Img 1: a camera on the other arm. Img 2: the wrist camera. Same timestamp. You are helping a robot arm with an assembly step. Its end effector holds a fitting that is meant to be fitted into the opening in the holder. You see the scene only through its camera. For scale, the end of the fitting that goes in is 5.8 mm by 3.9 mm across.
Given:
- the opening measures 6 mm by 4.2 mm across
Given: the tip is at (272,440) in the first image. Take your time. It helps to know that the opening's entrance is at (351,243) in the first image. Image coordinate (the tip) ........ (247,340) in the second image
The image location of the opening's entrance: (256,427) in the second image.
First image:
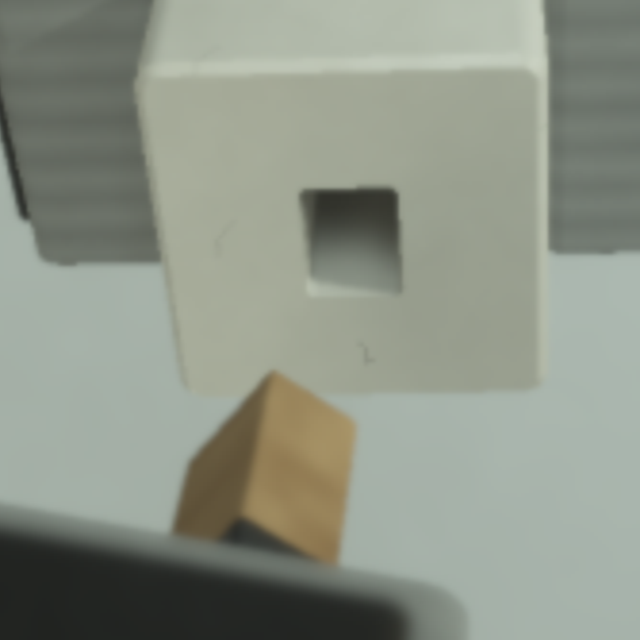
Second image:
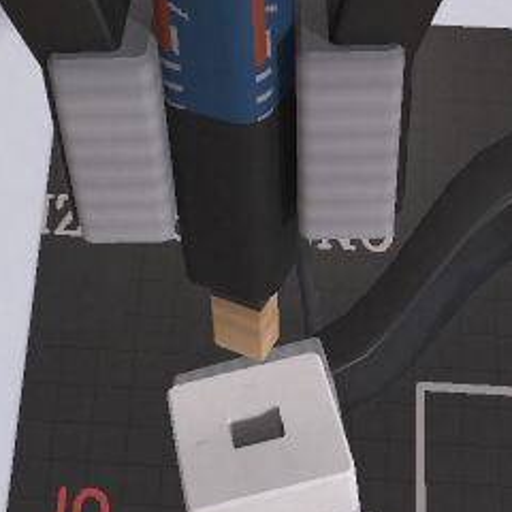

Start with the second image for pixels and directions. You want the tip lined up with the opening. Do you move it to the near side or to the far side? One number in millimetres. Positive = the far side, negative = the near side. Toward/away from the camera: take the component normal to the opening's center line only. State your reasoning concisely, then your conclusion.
The second image: tip at (247,340), opening at (256,427)
The first image: tip at (272,440), opening at (351,243)
Let g be the gap along the axis, d the offset away from the second image's camera, and s the offset to the right in the second image
s ≈ 1.1 mm
In the second image it looks 8.7 mm out along the axis: 0.54 g + 0.84 d - 0.01 s = 8.7
In the first image it looks -2.5 mm across the axis (right is positive): -1.0 d - 0.09 s = -2.5
Solving: g = 12.4 mm, d = 2.4 mm
Final answer: -2.4
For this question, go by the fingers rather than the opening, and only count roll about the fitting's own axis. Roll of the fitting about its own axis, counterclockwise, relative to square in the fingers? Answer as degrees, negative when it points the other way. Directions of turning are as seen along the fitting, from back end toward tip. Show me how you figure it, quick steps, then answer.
Across its tip, its midline runs from (223,331) to (271,350)
Square in the fingers, that would run from (219,341) to (274,340)
So it's rolled about 26° clockwise
Final answer: -26
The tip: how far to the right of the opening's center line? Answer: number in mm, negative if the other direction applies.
1.1
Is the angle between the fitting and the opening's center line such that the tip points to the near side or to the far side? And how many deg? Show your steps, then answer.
If it were straight, the fitting would be seen about 38° from end-on
It's seen about 41° from end-on
Its back end leans 41 - 38 = 3° to the far side, so its tip points to the near side
Final answer: Near side, 3 degrees
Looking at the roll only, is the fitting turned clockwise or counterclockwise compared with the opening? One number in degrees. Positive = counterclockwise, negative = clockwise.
-39
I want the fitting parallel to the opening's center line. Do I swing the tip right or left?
Right
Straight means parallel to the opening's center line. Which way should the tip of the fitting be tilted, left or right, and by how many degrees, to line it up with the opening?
Right, 6 degrees
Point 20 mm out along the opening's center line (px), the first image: (329,631)
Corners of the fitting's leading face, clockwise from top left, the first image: (272,364), (361,419), (272,511), (185,460)
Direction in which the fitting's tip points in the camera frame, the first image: [0.09, -0.49, 0.87]
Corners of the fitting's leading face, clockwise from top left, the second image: (231,319), (279,337), (263,363), (214,344)
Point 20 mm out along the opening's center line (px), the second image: (230,315)
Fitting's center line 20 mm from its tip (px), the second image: (237,197)
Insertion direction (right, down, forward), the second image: [0.15, 0.73, 0.67]
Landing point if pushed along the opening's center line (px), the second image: (261,406)
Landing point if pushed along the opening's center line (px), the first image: (293,224)
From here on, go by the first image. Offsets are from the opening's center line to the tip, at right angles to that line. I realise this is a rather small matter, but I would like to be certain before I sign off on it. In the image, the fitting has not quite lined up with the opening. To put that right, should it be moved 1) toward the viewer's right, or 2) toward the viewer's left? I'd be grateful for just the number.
1
